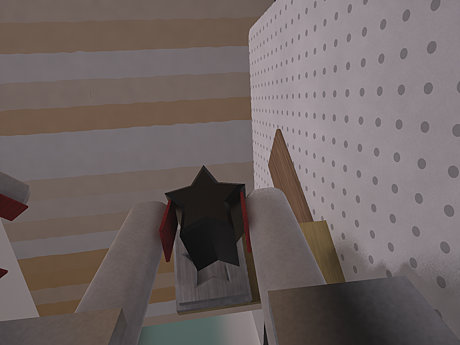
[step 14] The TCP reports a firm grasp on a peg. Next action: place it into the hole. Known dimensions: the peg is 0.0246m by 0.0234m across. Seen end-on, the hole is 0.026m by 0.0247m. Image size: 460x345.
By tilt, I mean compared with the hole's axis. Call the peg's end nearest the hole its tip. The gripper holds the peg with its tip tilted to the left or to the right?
The tip is tilted to the right.

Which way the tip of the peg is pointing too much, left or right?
It points too much to the right.

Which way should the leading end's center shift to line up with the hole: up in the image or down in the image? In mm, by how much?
3.8 mm up

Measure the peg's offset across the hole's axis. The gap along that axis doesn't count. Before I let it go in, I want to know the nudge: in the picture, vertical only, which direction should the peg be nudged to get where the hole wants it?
Up

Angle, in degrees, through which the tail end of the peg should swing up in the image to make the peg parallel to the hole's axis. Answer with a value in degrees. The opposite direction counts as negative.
-5

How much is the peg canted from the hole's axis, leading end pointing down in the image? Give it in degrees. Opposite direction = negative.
5

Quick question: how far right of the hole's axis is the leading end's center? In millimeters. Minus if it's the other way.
1.8

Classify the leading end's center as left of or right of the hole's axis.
right

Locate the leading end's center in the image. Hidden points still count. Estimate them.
(217, 242)

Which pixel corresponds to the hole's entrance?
(210, 260)

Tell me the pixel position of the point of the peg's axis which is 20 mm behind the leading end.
(210, 219)

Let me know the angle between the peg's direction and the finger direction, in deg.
57

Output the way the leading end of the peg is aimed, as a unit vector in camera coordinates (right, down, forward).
[0.08, 0.58, 0.81]

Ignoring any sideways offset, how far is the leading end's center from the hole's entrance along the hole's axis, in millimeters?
Can't tell exactly from nearly end-on: probably 30 to 47 mm. A side view would help.

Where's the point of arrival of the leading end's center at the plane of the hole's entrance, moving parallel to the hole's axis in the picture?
(214, 267)

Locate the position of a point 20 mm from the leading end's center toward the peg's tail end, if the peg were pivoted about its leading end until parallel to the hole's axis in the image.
(219, 224)

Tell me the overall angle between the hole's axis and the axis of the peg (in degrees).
9
